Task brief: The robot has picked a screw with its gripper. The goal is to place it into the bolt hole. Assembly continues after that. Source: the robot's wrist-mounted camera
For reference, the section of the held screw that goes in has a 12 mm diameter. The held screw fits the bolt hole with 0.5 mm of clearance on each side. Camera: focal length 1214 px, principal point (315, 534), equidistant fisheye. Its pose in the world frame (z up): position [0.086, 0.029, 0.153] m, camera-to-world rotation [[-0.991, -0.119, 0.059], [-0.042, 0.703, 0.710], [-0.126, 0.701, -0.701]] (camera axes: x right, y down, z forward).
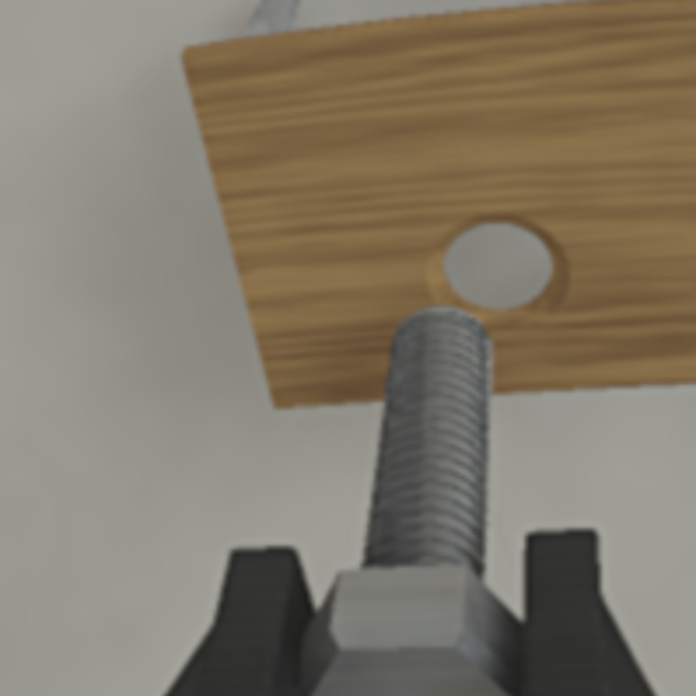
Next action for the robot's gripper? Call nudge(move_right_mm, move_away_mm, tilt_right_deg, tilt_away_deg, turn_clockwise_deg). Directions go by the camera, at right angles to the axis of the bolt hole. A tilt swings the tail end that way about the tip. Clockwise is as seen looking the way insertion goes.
nudge(6.2, -6.0, 0, 0, 0)
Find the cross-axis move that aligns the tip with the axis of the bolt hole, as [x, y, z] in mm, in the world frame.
[-5.7, -6.5, 0.0]
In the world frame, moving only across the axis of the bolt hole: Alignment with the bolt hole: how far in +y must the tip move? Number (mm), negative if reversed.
-6.5
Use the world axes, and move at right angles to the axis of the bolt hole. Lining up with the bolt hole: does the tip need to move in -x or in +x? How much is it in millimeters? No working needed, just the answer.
5.7 mm -x
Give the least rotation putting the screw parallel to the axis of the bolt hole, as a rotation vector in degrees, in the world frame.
[0, 0, 0]
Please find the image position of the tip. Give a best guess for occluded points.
(441, 345)
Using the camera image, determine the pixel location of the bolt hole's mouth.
(498, 276)
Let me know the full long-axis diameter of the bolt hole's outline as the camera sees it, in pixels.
110
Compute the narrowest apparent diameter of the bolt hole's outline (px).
92
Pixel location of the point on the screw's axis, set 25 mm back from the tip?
(430, 490)
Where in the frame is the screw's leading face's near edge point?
(443, 304)
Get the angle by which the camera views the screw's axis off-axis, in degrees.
36
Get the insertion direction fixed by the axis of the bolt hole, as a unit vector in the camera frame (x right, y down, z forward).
[0.13, -0.70, 0.70]
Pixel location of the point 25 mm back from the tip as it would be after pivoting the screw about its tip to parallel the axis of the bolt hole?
(430, 490)
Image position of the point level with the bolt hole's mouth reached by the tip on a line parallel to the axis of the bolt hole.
(444, 315)
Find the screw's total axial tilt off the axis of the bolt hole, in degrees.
0
